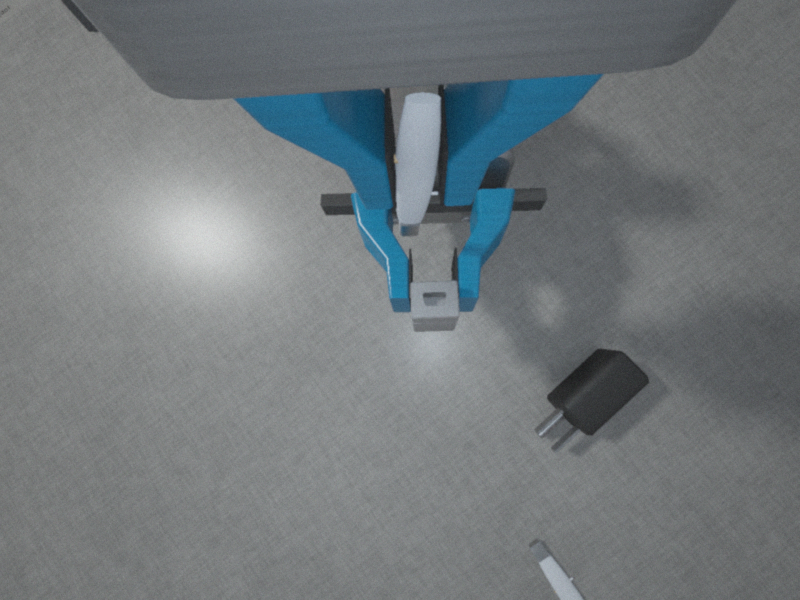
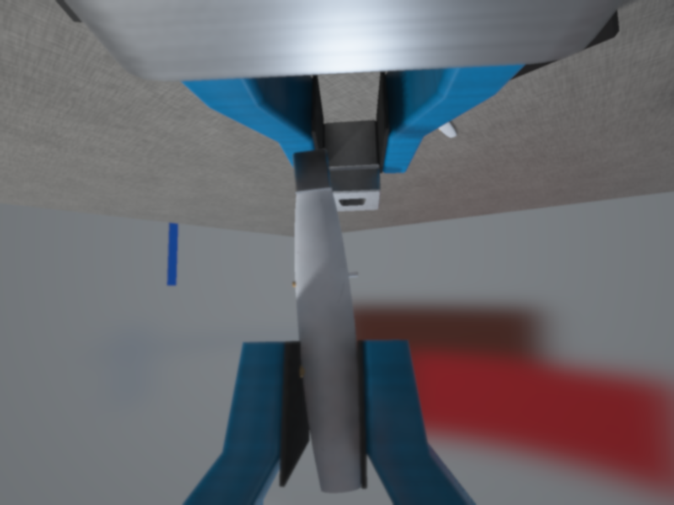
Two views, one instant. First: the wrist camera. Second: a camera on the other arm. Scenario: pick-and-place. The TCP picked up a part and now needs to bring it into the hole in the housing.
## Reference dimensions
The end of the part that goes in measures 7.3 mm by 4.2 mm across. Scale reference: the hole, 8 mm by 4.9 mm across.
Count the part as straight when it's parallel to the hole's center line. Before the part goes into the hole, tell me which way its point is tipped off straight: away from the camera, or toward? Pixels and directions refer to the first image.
Away
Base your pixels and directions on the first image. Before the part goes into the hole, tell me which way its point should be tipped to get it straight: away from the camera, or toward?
Toward
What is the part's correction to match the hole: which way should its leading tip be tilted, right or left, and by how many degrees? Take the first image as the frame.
Right, 5 degrees
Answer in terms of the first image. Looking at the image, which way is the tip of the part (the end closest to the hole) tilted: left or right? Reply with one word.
left
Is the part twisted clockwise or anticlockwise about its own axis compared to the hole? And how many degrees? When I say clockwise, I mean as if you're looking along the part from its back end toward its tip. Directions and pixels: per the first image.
0°
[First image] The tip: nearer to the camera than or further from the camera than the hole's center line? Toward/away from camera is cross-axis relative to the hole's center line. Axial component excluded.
further
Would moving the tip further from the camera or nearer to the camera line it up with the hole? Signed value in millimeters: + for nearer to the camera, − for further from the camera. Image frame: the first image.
+25.4
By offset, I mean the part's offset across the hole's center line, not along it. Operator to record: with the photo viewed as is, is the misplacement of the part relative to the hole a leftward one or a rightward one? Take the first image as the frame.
Leftward
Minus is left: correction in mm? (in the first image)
8.1 mm
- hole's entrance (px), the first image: (434,299)
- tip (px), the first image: (409,230)
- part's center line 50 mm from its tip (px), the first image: (418,140)
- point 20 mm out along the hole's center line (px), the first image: (436,279)
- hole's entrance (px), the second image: (352,202)
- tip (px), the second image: (311,155)
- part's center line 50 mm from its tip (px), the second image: (333,409)
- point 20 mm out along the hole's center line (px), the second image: (354,269)
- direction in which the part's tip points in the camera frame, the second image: [-0.10, -0.97, 0.23]
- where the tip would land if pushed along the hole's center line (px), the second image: (311,153)
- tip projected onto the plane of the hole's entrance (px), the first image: (409,231)
